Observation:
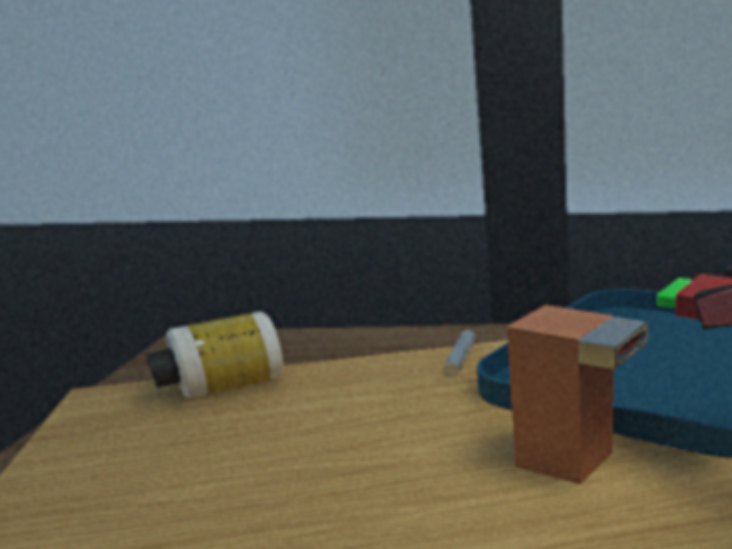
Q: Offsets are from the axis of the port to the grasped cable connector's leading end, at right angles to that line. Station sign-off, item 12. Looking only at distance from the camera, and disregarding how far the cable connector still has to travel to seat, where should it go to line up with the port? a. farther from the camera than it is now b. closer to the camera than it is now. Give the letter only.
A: b
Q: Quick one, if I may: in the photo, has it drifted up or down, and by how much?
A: Up, 24.6 mm
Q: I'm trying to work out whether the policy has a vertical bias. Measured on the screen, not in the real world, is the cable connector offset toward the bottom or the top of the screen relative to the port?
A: Top
